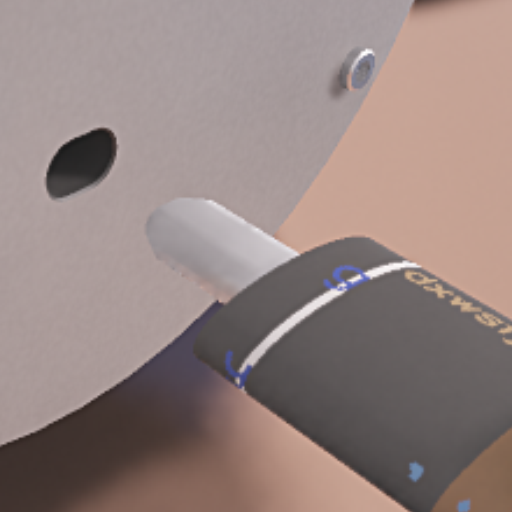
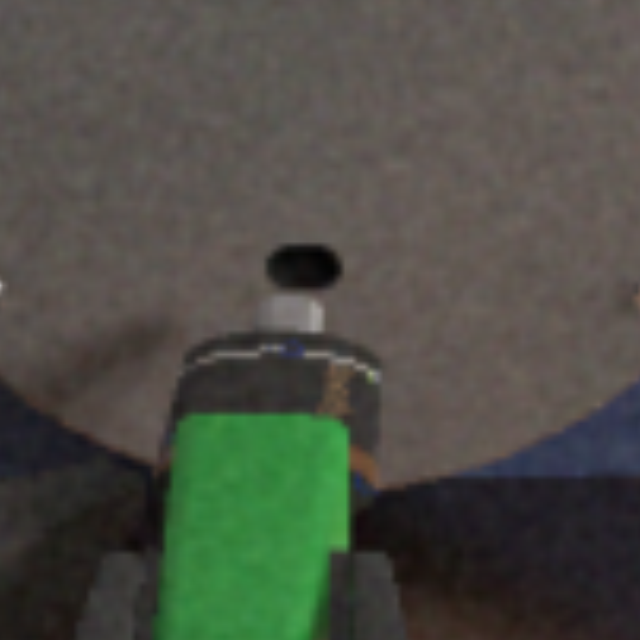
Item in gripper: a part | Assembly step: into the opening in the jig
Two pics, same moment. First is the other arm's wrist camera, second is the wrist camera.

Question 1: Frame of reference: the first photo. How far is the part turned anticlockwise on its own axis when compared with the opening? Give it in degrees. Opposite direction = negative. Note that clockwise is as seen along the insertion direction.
0

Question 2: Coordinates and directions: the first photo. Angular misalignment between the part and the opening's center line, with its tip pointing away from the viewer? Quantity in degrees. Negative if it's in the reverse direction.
3

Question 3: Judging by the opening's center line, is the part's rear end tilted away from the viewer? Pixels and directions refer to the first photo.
no

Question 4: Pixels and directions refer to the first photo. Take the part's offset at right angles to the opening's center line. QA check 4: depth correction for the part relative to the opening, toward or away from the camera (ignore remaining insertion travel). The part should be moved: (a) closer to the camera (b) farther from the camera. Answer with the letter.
b

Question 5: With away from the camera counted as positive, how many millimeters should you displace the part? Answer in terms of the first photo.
1.5 mm

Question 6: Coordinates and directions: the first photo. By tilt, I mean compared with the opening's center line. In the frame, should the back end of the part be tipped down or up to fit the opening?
up
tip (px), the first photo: (167, 218)
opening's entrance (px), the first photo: (81, 164)
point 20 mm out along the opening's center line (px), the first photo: (245, 258)
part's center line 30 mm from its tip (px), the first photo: (447, 399)
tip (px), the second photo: (291, 306)
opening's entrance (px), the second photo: (303, 268)
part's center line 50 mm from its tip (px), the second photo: (255, 540)
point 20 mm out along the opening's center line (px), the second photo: (303, 342)
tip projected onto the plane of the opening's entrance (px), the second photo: (291, 263)
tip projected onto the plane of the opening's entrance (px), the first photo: (71, 163)
